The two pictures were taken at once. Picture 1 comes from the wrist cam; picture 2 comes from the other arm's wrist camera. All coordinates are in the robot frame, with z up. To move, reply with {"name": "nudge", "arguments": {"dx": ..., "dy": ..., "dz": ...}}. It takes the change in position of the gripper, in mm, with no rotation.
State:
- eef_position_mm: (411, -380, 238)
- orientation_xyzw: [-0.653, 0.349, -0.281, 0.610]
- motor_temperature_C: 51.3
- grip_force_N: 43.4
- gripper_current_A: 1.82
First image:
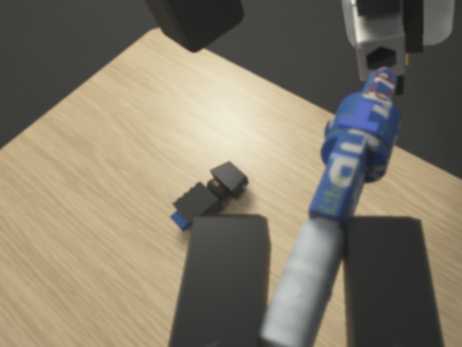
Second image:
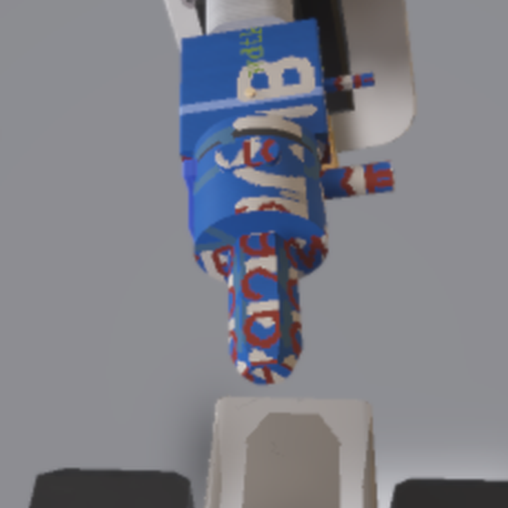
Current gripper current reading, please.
1.82 A
